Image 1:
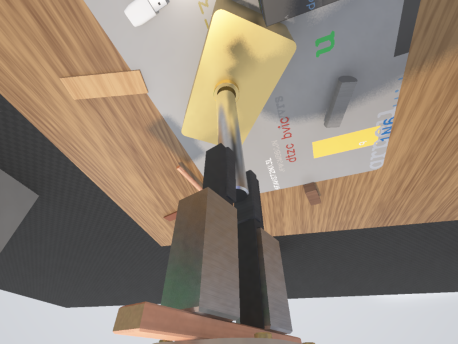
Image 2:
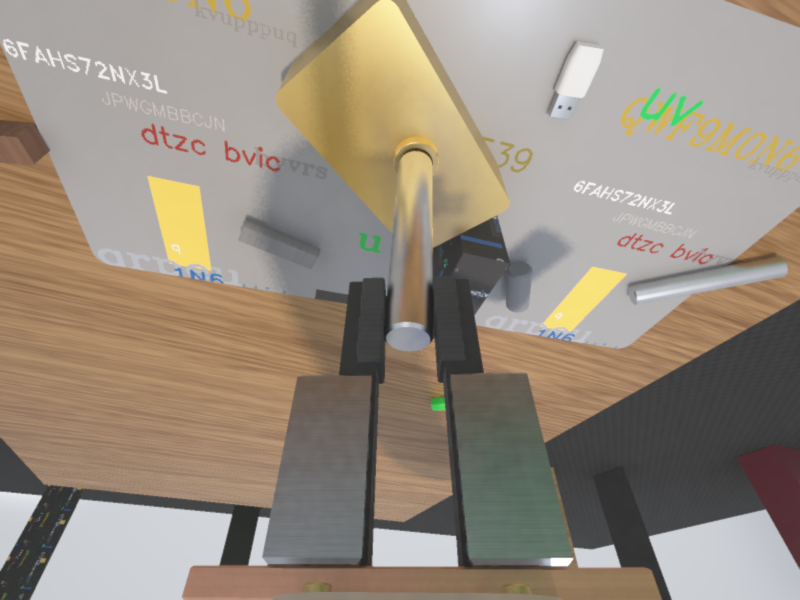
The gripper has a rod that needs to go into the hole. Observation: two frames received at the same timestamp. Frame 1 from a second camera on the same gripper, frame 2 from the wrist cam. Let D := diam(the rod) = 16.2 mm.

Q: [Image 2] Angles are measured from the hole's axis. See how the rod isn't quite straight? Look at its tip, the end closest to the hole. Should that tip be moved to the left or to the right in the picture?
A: Left

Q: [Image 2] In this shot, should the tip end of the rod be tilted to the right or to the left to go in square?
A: It should be tilted to the left.

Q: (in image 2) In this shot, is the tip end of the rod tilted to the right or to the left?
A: It's tilted to the right.

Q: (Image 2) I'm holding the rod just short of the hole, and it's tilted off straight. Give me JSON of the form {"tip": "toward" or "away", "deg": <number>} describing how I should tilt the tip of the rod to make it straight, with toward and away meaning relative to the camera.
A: {"tip": "away", "deg": 2}

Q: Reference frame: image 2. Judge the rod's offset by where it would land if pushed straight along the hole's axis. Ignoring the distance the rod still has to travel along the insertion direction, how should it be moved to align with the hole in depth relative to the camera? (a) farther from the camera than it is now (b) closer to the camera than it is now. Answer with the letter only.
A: a

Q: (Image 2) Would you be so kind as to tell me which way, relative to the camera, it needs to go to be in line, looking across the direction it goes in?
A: Away from the camera

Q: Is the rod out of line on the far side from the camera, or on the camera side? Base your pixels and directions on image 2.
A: On the camera side, 1 mm.
